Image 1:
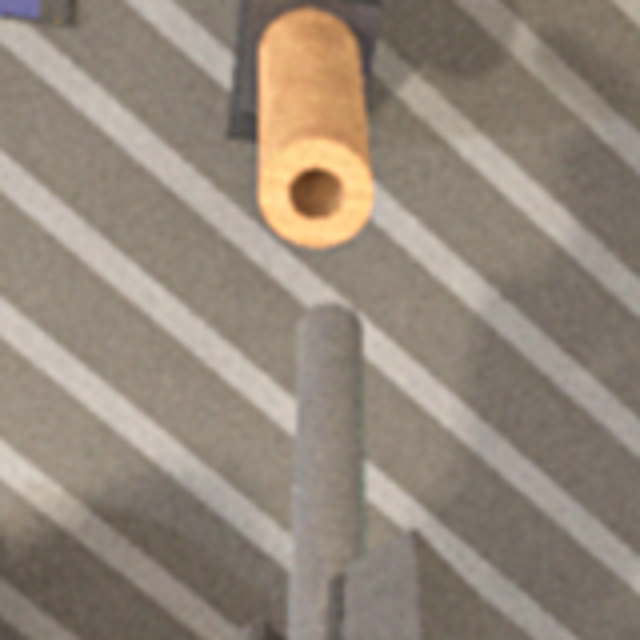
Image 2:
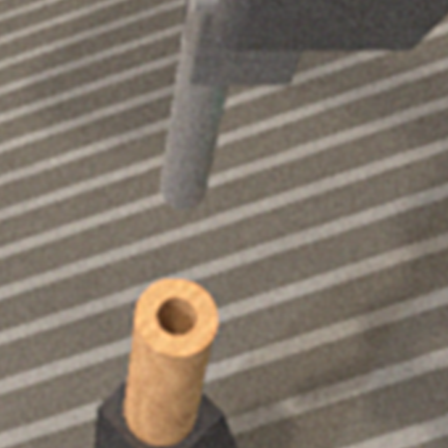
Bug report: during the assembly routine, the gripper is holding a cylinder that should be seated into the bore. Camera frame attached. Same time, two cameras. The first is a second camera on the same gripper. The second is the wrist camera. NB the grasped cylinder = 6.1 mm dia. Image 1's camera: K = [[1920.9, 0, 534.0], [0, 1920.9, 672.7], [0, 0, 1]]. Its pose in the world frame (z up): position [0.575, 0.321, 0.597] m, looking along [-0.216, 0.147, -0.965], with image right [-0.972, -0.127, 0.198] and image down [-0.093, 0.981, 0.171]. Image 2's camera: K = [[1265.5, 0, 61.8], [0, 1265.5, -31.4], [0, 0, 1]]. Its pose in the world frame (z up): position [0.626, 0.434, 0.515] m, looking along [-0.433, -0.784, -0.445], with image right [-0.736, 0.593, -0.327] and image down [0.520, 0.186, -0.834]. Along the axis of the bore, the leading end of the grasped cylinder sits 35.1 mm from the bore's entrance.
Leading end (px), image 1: [331, 330]
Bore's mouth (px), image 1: [316, 193]
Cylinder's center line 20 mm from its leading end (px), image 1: [329, 451]
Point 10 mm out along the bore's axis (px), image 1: [318, 235]
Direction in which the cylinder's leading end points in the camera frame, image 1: [-0.07, -0.65, 0.75]
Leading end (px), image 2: [183, 188]
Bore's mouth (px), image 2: [176, 316]
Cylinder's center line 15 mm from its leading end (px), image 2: [193, 131]
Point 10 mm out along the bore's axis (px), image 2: [181, 287]
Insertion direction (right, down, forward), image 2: [0.00, 0.64, 0.77]
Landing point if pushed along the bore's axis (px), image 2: [165, 303]
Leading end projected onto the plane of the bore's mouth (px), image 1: [321, 172]
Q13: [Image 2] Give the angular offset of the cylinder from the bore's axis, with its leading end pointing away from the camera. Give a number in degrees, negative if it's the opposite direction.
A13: 3
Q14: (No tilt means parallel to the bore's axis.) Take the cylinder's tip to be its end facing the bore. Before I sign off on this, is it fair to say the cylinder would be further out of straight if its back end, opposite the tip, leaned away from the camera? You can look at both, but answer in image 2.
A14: No
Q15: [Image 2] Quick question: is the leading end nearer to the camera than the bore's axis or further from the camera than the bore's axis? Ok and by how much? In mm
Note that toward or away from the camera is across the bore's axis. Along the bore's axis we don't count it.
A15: 2 mm further
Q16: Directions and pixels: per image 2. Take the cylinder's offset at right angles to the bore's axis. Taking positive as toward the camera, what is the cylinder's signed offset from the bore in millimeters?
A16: -2 mm
